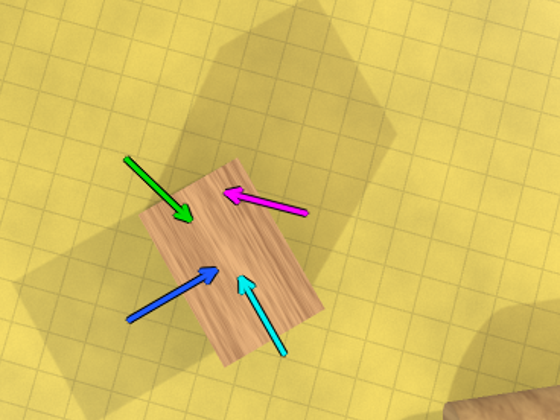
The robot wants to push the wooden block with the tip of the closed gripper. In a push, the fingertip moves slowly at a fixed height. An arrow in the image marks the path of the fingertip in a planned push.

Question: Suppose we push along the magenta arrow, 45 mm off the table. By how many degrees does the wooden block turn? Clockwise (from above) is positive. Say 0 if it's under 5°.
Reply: -25
